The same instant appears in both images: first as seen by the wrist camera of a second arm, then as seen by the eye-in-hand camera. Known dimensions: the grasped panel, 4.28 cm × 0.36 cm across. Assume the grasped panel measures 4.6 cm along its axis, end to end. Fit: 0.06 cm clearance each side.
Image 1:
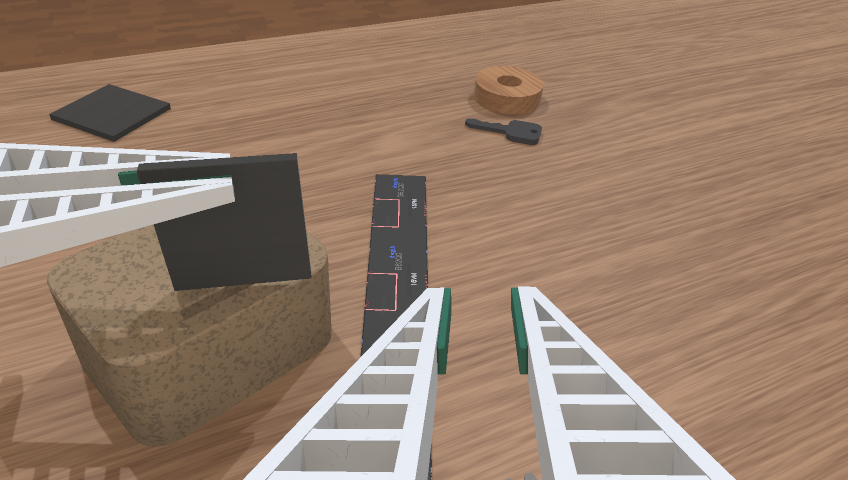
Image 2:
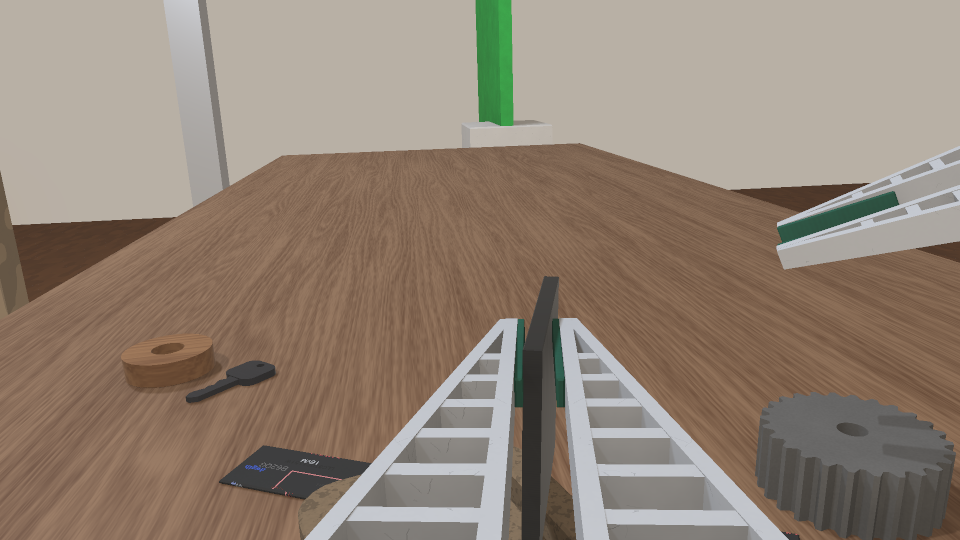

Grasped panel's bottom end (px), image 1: [244, 281]
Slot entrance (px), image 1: [244, 281]
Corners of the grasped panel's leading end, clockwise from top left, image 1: [176, 283], [311, 271], [311, 278], [174, 291]
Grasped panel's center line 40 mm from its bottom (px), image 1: [222, 179]
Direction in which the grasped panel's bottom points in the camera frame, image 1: [-0.02, 0.76, 0.66]
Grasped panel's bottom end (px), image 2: [540, 496]
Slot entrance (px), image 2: [529, 505]
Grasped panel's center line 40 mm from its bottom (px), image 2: [542, 335]
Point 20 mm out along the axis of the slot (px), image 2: [528, 427]
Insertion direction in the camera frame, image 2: [0.03, 0.96, 0.27]
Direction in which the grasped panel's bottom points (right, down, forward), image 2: [0.01, 0.95, 0.30]
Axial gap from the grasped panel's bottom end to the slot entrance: 2.4 mm
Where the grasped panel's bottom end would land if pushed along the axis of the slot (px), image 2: [540, 505]
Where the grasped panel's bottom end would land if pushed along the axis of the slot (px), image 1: [245, 286]
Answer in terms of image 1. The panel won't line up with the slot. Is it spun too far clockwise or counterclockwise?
It's spun 35° too far clockwise.
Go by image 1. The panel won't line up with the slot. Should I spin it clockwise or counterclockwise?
Spin it 35° counterclockwise.
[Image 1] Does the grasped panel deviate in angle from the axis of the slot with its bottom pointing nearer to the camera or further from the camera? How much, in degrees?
Further, 1°
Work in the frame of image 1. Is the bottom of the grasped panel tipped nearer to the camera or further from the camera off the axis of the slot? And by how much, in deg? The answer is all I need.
Further, 1°
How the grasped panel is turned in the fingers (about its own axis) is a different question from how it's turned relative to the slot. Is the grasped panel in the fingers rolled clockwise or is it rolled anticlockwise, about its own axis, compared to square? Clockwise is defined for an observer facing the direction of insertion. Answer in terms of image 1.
Clockwise
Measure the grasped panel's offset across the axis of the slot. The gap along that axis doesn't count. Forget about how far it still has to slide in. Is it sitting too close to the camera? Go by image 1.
Yes
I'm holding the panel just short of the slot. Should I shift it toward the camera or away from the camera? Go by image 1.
I should shift it away from the camera.
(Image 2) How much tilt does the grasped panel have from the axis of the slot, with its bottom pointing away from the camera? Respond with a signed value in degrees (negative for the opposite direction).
2
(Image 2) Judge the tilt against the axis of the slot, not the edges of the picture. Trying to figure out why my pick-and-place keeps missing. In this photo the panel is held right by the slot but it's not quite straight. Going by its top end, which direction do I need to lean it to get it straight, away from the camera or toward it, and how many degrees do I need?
Away from the camera, 2°
